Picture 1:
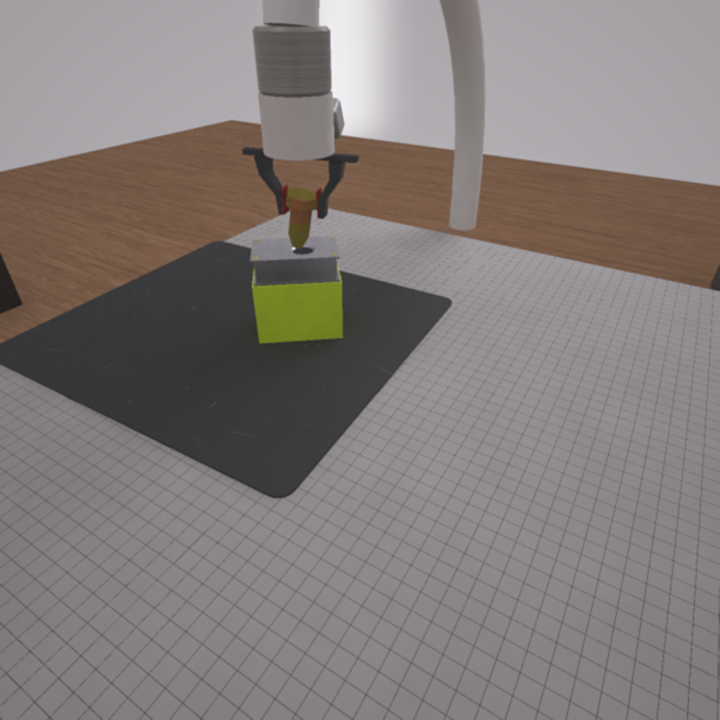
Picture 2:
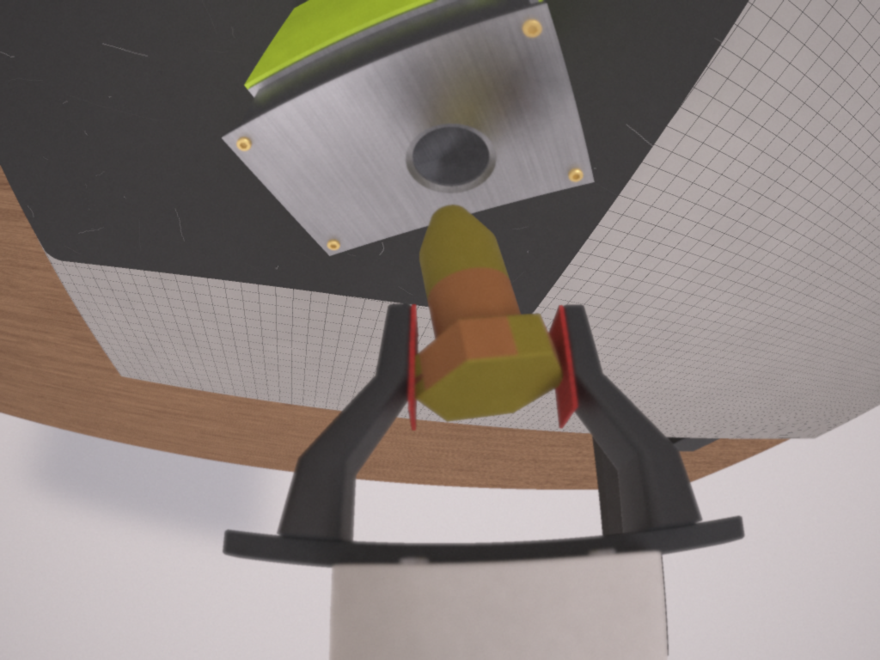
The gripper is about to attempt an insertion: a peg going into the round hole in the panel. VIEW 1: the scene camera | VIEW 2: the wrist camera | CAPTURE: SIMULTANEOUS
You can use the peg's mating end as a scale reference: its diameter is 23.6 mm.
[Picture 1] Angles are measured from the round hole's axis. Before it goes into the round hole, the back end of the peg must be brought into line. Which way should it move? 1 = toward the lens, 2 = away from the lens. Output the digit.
2

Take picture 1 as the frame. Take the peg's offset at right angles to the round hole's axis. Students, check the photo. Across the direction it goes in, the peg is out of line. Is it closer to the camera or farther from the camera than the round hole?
Closer

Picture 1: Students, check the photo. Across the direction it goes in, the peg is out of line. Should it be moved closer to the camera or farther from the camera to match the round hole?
Farther

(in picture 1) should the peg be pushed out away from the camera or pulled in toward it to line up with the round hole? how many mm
pushed out away from the camera, 14.0 mm

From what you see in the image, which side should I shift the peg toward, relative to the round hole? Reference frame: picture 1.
The right

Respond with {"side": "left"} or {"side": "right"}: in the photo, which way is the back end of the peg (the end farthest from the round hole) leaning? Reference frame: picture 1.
{"side": "right"}
